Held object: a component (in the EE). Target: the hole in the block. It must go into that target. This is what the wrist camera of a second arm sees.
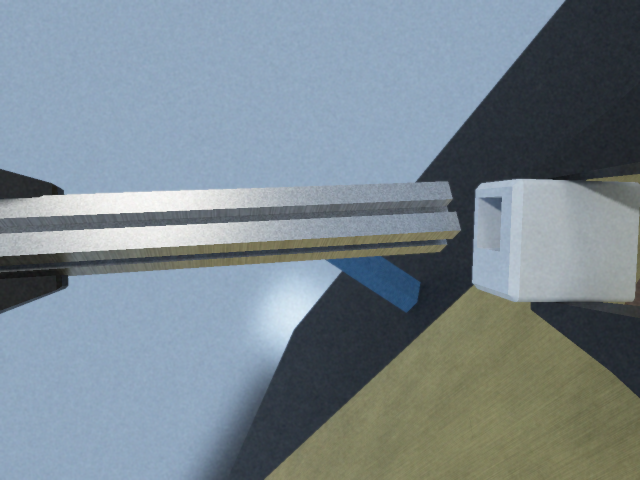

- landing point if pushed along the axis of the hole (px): (497, 218)
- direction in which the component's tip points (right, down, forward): [0.98, -0.06, 0.21]
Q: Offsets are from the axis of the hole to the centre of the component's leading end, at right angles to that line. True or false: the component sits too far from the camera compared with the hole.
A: False
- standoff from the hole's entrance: 16 mm
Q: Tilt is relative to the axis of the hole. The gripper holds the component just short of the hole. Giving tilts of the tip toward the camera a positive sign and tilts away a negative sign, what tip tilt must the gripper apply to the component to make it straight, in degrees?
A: +5°
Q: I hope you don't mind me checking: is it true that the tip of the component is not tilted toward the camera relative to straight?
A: Yes
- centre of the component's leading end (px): (443, 217)
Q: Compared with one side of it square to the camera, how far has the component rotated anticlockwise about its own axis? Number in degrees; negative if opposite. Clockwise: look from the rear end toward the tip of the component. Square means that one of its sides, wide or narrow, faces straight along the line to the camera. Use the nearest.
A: 25
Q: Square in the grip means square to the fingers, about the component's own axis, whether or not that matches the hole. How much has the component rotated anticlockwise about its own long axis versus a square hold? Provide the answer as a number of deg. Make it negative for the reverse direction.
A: 21
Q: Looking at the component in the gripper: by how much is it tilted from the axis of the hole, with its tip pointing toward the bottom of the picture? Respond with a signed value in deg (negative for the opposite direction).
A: -4
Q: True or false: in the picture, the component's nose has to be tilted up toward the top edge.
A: False
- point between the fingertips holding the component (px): (63, 237)
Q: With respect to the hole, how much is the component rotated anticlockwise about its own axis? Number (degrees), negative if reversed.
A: 27
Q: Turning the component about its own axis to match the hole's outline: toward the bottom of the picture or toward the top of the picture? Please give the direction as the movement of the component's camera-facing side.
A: down
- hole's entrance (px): (488, 223)
